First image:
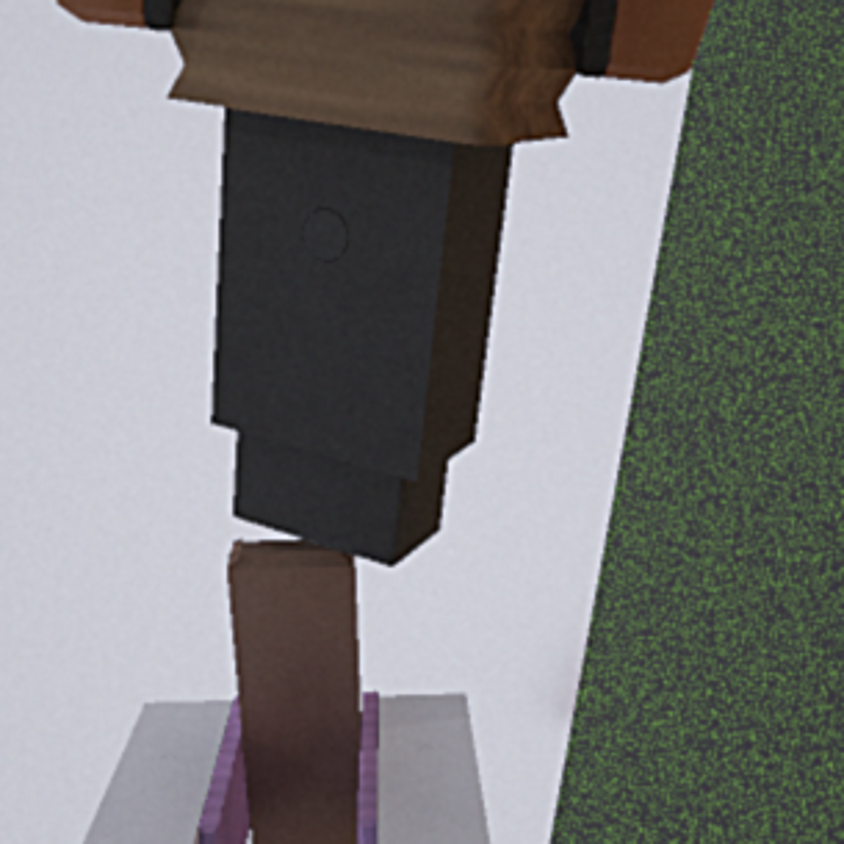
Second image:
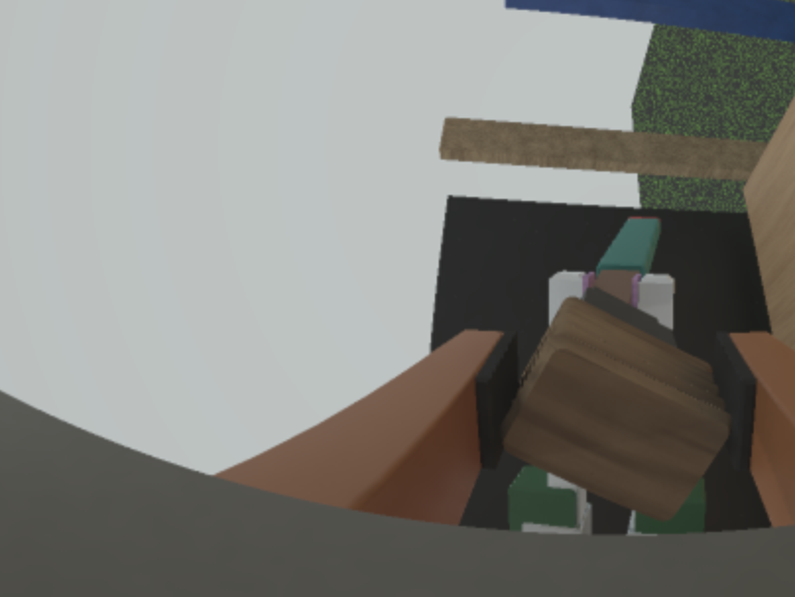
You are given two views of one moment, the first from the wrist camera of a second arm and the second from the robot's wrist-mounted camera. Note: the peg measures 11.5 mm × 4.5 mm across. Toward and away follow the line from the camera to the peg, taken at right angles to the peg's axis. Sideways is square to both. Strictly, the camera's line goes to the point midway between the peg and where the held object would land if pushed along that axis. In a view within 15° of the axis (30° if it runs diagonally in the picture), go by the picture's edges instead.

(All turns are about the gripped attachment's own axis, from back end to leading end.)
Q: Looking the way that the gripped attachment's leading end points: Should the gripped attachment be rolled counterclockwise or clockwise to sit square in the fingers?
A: counterclockwise
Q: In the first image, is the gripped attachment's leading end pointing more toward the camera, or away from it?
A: away
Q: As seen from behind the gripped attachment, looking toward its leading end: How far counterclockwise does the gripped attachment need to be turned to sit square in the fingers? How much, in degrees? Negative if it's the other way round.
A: +28
